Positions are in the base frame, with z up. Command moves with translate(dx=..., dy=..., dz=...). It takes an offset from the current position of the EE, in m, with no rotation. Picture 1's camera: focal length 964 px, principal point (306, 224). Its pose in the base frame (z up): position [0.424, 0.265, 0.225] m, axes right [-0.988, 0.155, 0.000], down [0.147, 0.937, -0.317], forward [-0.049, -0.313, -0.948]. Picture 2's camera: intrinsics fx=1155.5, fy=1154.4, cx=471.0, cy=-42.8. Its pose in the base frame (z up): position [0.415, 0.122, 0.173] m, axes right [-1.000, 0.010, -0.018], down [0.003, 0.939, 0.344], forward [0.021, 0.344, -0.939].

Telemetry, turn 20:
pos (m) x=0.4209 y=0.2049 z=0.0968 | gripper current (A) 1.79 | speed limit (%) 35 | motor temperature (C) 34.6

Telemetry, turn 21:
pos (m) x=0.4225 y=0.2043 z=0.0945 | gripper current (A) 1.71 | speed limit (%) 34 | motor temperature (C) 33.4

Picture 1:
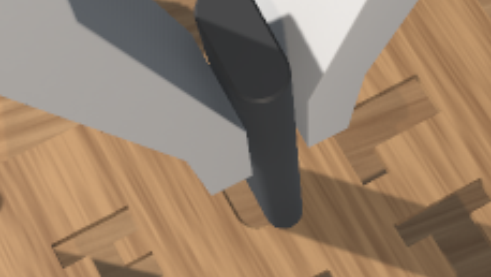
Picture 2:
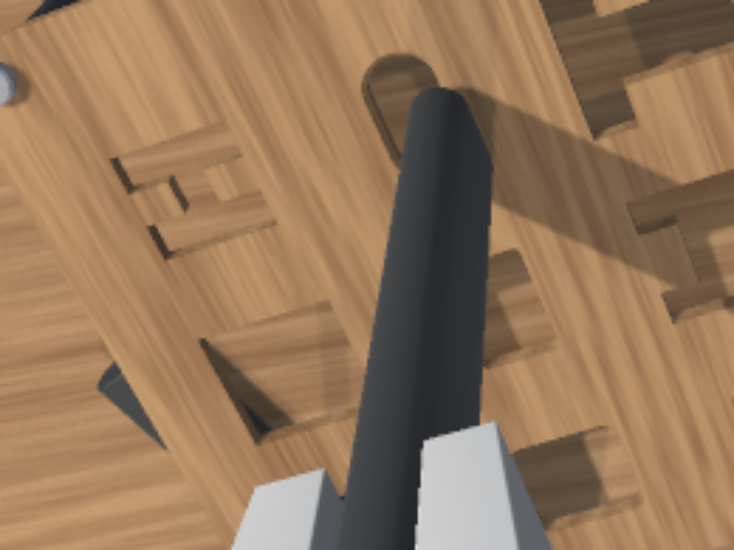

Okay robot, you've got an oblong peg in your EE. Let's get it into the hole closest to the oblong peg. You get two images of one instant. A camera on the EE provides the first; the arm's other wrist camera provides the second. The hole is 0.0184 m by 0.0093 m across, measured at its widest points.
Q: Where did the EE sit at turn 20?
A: x=0.4209 y=0.2049 z=0.0968
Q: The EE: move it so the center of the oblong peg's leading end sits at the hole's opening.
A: translate(dx=0.0049, dy=-0.0023, dz=-0.0011)
